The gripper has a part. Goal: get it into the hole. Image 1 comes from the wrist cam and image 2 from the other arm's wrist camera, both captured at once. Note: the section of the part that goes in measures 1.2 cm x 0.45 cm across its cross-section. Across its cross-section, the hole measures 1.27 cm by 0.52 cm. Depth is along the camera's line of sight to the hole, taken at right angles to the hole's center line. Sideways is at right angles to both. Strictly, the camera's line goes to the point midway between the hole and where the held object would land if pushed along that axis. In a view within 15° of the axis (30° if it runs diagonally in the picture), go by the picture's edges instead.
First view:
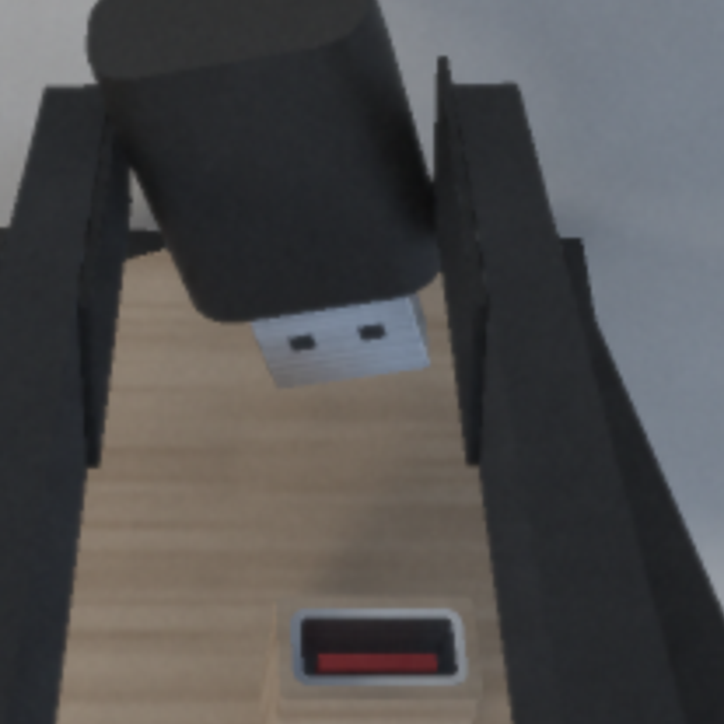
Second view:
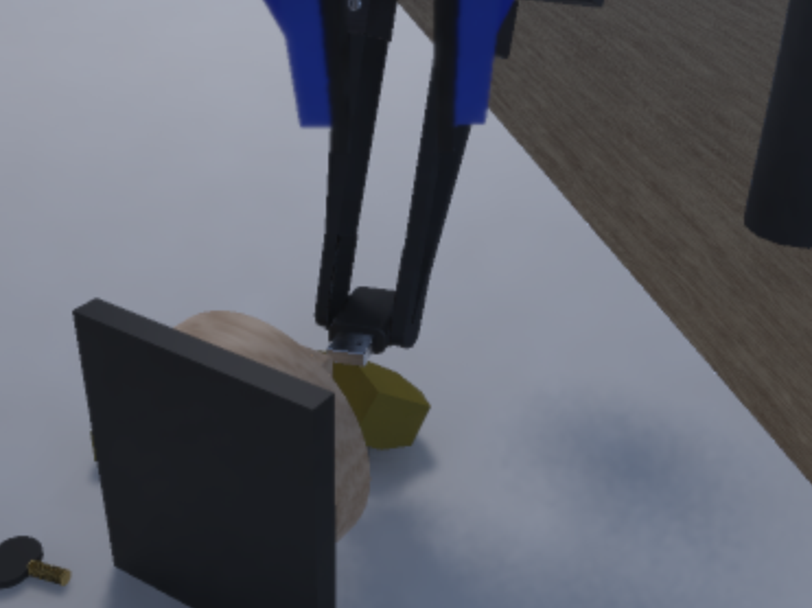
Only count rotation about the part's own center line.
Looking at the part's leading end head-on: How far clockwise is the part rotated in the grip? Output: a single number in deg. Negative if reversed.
0.8
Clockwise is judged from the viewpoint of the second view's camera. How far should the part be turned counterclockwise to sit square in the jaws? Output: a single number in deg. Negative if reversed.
0.8
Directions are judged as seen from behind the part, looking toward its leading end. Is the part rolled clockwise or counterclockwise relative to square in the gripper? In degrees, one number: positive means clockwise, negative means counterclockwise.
-0.8
